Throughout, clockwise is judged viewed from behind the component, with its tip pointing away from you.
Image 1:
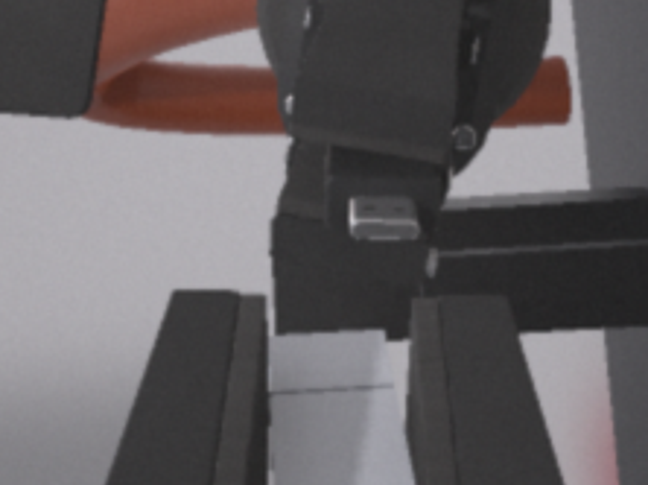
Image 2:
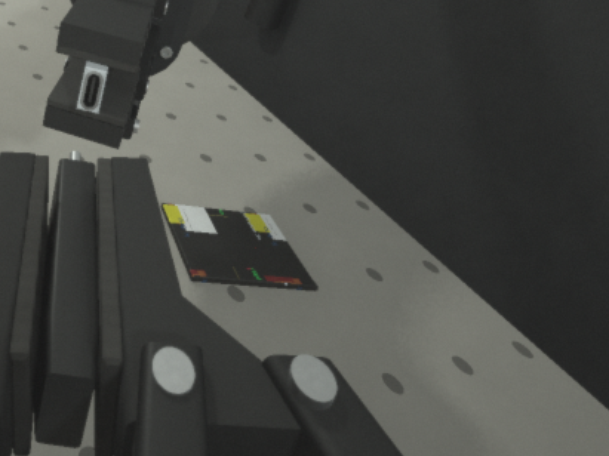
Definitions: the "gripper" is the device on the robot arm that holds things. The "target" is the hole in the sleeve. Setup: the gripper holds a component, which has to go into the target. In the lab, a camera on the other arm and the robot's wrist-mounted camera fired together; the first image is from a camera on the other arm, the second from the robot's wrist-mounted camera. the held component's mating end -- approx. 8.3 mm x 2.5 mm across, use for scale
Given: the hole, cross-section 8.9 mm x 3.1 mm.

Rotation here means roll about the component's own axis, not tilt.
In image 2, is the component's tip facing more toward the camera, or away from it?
Away
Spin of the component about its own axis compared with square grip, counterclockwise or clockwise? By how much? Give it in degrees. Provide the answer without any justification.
Clockwise, 7.1 degrees
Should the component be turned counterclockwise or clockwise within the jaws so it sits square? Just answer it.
Counterclockwise
